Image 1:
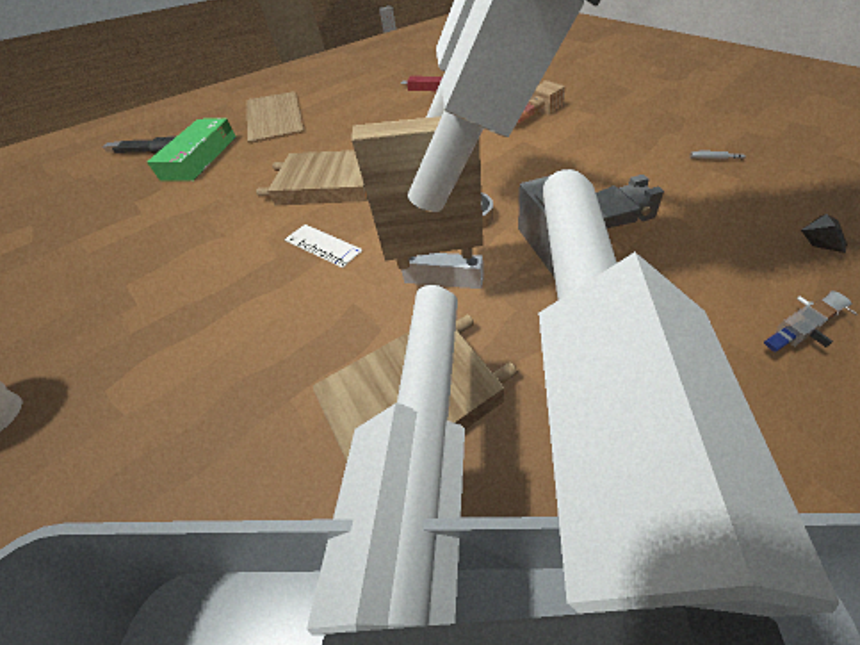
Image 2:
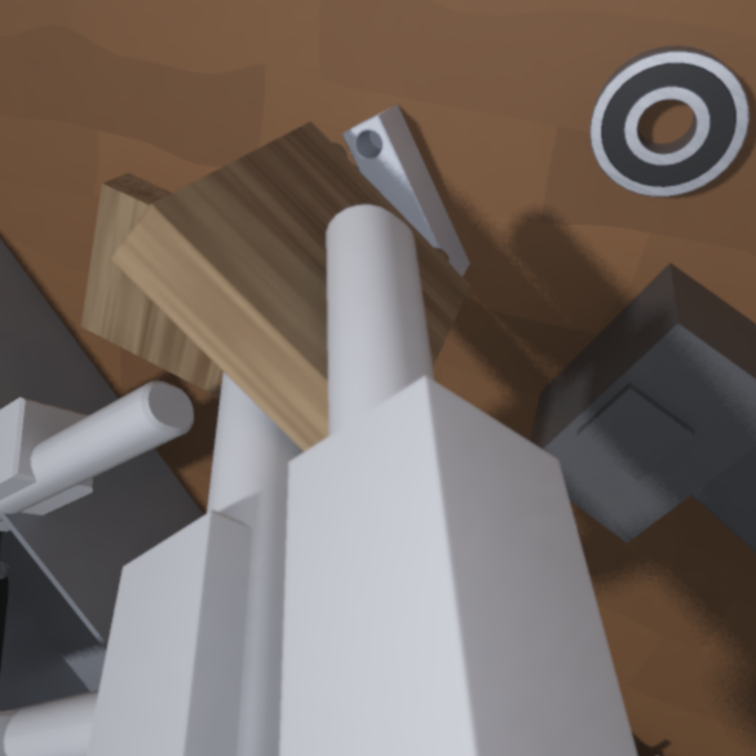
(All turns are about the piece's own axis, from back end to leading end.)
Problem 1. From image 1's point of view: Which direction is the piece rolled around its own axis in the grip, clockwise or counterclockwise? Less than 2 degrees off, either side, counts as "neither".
Counterclockwise
